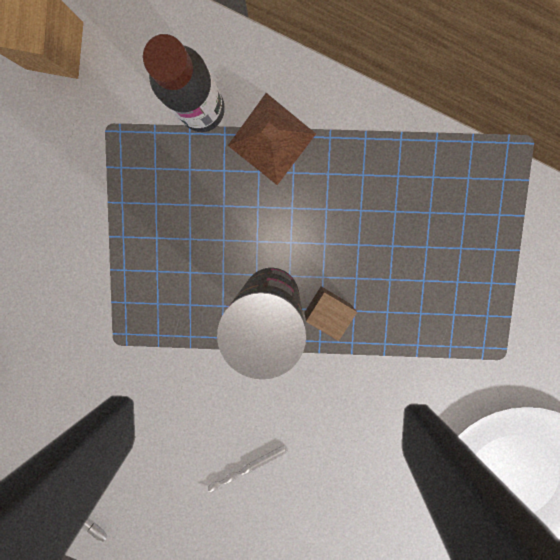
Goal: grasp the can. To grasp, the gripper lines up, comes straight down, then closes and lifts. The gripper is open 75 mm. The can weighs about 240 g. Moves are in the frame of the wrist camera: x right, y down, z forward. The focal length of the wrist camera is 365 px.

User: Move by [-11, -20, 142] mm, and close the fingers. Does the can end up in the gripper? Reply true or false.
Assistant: true

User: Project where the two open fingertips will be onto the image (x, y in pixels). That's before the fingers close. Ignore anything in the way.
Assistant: [202, 309] and [314, 311]

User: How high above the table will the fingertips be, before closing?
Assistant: 105 mm
